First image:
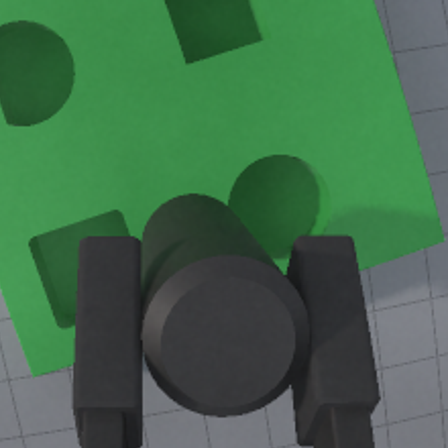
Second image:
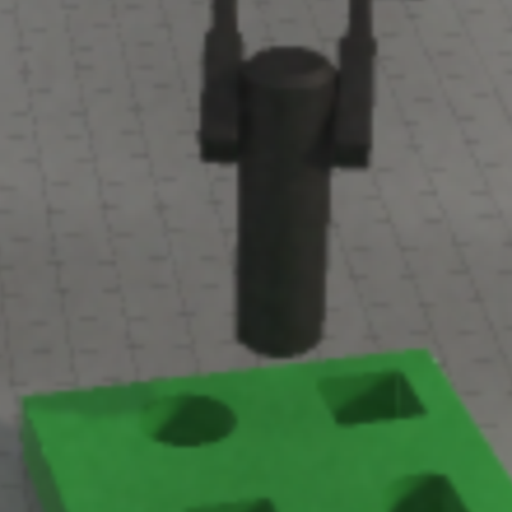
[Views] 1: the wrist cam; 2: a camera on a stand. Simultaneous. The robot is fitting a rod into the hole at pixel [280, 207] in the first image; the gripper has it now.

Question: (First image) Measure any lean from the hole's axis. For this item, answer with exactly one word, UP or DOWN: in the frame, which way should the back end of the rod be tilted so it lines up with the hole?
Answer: UP
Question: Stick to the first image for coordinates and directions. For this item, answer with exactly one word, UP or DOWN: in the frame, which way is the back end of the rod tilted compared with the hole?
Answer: DOWN
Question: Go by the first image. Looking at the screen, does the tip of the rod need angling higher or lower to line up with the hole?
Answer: Lower
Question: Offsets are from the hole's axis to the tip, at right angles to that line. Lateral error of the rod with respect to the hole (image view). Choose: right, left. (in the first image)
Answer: Left
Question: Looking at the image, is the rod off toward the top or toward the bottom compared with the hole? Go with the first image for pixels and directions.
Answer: It's off toward the bottom of the image.
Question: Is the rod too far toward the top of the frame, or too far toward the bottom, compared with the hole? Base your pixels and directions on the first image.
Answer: Too far toward the bottom
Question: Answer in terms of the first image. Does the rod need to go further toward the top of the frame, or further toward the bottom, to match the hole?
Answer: Further toward the top
